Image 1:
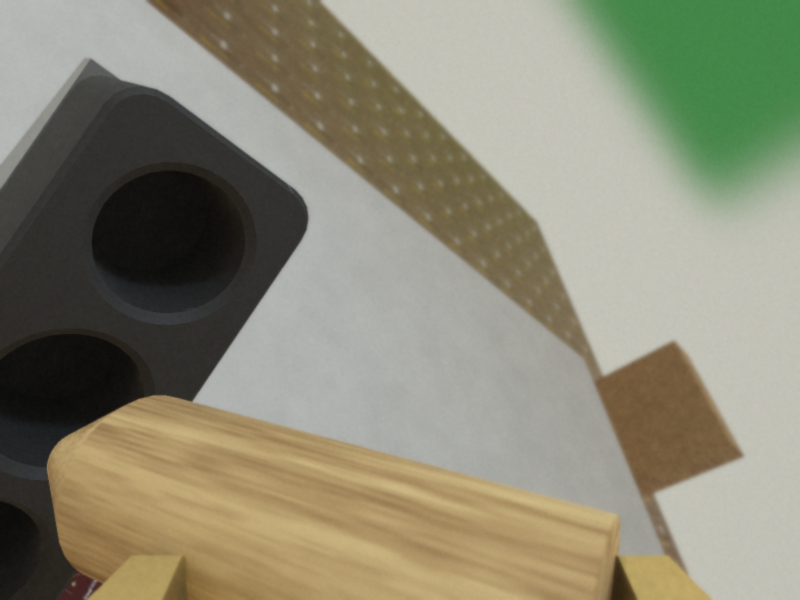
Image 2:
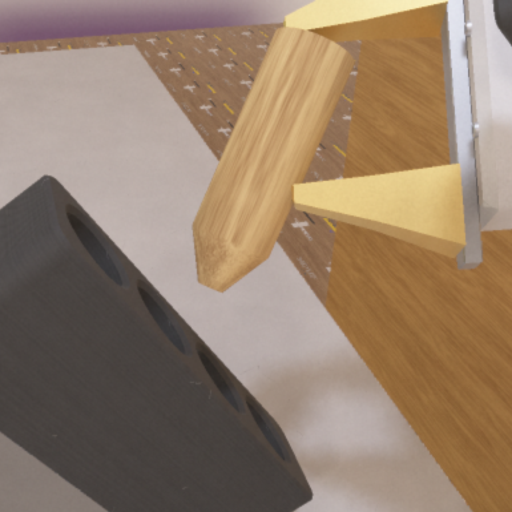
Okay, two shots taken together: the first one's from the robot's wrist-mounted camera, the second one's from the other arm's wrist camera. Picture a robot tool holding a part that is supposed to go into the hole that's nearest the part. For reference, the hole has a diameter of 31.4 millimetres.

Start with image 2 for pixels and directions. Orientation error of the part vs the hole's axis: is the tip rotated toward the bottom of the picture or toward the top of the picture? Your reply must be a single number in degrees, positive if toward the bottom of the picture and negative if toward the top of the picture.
31
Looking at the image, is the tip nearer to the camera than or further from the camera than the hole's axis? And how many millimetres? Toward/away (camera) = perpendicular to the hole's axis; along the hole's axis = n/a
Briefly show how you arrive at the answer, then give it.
Image 2: tip at (210, 287), hole at (164, 318)
Image 1: tip at (73, 459), hole at (66, 406)
Let g be the gap along the axis, d the offset away from image 2's camera, and s the offset downward in image 2
s ≈ 0.4 mm
In image 2 it looks 20.1 mm out along the axis: 0.98 g + 0.19 d = 20.1
In image 1 it looks 9.7 mm out along the axis: 0.47 g + 0.85 d + 0.25 s = 9.7
Solving: g = 20.5 mm, d = -0.1 mm
Answer: nearer, 0.1 mm
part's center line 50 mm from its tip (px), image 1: (293, 539)
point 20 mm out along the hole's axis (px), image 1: (75, 457)
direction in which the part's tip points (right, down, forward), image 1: [-0.89, -0.12, 0.45]
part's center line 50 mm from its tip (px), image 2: (265, 161)
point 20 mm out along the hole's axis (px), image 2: (208, 287)
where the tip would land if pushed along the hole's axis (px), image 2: (165, 318)
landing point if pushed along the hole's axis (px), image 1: (64, 407)
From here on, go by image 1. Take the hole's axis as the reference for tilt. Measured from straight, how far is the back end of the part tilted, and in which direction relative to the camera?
6°, toward the camera
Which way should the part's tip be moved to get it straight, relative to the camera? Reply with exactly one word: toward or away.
toward
